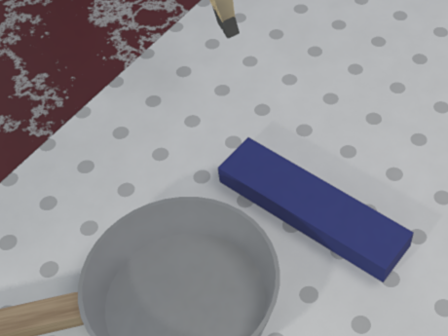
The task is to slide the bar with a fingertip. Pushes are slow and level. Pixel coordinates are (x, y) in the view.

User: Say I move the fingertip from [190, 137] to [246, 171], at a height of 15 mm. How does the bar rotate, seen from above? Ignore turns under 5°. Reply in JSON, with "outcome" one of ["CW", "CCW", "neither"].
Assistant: {"outcome": "neither"}
